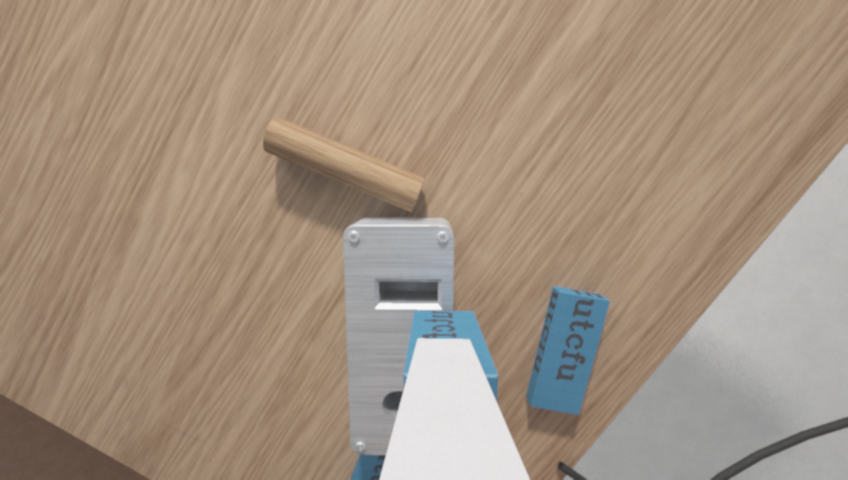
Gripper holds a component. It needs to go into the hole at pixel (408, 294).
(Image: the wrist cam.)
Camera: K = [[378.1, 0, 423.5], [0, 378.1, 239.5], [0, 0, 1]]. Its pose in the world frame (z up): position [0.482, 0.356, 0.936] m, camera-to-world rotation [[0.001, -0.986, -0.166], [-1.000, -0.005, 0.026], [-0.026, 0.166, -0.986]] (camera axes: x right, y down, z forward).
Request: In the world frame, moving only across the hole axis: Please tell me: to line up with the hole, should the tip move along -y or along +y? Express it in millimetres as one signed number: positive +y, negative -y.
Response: 17
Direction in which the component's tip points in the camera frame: [0.02, -0.09, 1.00]
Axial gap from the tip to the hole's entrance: 3 mm
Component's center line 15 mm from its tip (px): (444, 331)
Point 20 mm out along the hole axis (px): (405, 308)
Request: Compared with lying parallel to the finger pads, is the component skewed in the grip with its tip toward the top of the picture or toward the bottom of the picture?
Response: Down
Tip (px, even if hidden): (443, 321)
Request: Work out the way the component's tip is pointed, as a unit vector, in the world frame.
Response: [-0.08, 0.00, -1.00]
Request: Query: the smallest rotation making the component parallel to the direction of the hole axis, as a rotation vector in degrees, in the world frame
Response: [0, -5, 0]
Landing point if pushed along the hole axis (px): (443, 319)
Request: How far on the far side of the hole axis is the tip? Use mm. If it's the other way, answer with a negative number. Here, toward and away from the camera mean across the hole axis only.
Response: 12
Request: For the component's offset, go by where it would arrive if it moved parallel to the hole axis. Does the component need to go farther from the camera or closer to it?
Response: Closer to the camera, by 12 mm.
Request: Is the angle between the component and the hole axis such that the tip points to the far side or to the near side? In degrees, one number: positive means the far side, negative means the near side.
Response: 5
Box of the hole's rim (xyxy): [378, 282, 438, 305]
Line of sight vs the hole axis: 18°
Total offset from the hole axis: 22 mm
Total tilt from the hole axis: 5°
